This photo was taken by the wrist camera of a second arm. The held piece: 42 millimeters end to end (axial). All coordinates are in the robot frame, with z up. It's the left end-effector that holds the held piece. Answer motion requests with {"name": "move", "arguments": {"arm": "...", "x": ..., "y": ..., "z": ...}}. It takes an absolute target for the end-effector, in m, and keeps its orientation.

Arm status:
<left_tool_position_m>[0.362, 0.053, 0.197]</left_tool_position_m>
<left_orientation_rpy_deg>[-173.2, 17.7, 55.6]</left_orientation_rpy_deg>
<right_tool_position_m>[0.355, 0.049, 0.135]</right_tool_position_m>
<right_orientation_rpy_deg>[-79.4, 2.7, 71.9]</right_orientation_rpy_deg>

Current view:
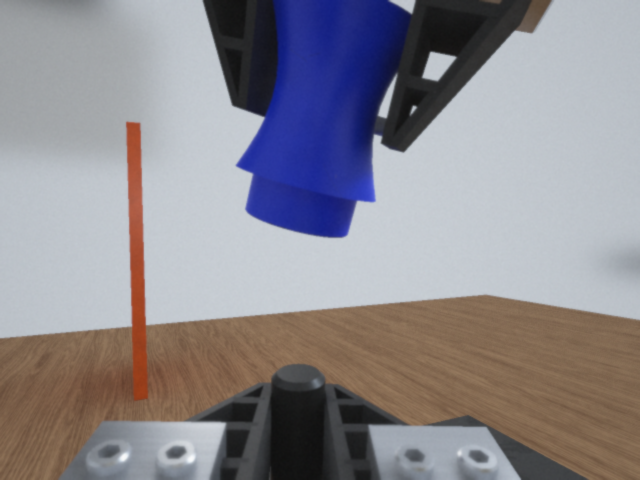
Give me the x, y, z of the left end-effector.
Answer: [0.362, 0.053, 0.197]
